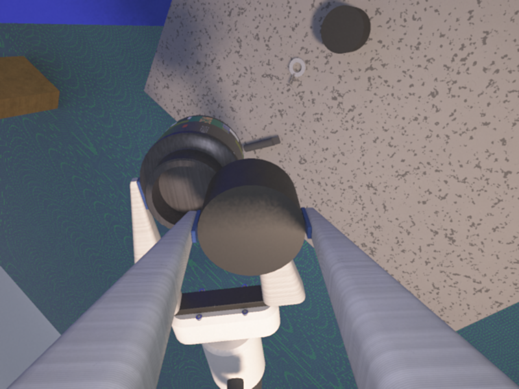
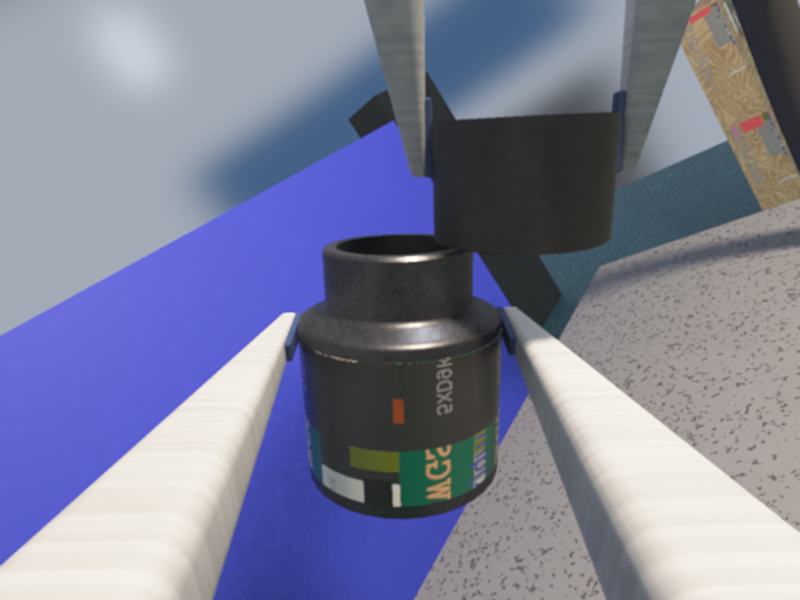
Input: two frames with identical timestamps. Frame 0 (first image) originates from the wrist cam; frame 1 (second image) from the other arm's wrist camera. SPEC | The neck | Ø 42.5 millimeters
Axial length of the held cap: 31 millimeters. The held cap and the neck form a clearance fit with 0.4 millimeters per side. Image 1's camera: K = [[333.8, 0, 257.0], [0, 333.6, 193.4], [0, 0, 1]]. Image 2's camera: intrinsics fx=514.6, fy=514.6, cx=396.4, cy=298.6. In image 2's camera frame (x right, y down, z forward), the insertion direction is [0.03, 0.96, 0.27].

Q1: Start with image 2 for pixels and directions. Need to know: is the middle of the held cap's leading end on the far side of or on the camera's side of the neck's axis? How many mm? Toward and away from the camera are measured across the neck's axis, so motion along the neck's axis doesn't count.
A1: 0.5 mm to the camera's side
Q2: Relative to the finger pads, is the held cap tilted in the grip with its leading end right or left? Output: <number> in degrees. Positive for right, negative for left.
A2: 0.8
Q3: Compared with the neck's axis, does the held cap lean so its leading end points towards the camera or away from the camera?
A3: Away
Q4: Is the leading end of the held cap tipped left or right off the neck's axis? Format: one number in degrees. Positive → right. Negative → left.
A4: 0.7
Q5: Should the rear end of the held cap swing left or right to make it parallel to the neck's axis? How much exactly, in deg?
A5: 0.7° right
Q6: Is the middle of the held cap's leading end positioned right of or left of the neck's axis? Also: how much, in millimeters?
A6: 33.6 mm right
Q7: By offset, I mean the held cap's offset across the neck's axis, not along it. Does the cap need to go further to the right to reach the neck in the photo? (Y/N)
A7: N
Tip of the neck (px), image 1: (186, 198)
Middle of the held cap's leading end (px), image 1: (251, 200)
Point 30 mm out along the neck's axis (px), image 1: (174, 227)
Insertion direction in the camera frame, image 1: [-0.03, -0.41, 0.91]
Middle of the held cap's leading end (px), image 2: (519, 235)
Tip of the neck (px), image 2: (397, 243)
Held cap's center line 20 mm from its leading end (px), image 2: (521, 159)
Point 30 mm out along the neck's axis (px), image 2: (394, 132)
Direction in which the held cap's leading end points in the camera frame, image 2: [0.05, 0.95, 0.31]
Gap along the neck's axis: 2.0 mm
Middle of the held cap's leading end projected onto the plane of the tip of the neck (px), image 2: (519, 243)
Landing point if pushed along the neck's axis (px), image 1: (251, 198)
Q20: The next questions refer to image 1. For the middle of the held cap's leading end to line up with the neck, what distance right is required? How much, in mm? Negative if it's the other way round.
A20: -33.1
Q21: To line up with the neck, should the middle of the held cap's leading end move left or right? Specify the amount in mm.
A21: 33.1 mm left
